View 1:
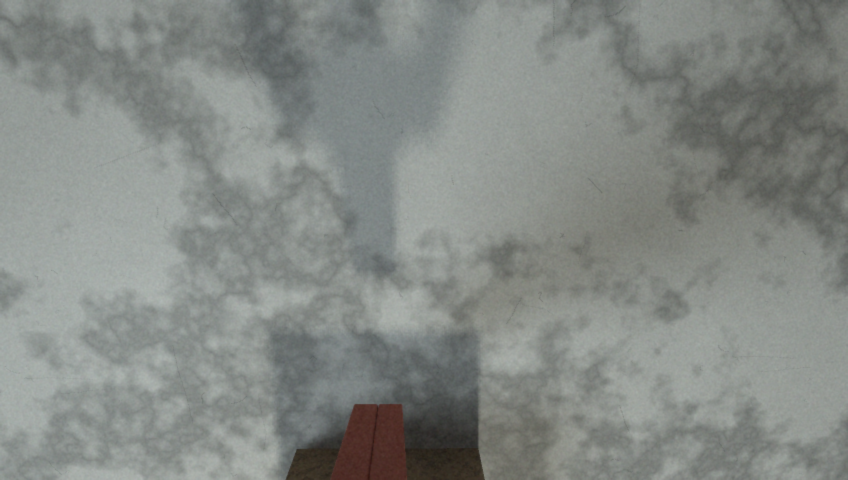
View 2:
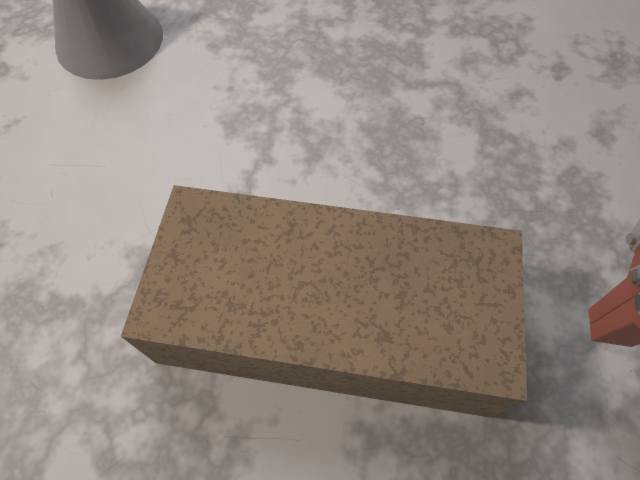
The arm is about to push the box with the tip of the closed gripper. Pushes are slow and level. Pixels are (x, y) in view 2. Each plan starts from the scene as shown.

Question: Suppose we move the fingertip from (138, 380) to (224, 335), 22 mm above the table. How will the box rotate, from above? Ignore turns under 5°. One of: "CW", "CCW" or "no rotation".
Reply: CW

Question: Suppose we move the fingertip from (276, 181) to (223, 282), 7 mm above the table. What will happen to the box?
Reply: It slides, and turns counterclockwise by about 30° (seen from above).

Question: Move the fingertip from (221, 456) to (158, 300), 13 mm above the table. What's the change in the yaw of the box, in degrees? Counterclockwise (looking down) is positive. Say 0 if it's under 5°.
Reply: -24

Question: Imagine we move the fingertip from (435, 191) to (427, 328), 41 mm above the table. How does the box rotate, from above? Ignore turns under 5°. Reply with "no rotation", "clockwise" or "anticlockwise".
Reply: clockwise

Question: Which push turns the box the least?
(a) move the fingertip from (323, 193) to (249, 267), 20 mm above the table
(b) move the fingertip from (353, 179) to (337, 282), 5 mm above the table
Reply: (b)
